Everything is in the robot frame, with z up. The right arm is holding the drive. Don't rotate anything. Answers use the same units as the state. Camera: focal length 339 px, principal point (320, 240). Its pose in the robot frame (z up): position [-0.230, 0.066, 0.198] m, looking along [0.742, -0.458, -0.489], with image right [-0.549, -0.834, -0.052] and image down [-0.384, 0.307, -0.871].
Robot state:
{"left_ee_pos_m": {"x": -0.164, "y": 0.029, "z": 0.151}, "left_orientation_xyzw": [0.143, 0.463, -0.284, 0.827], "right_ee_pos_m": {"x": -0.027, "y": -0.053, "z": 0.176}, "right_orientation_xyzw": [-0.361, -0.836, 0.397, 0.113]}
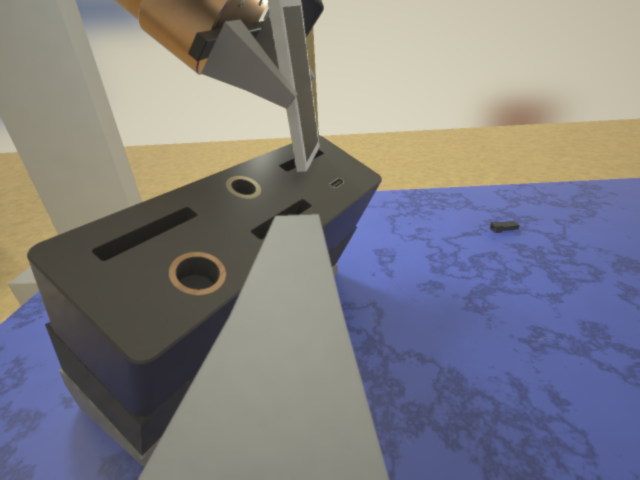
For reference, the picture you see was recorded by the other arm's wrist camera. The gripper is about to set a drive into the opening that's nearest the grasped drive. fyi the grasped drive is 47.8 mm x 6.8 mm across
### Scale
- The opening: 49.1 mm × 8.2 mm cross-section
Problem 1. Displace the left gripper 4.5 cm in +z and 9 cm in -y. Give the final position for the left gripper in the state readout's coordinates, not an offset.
{"x": -0.164, "y": -0.061, "z": 0.196}
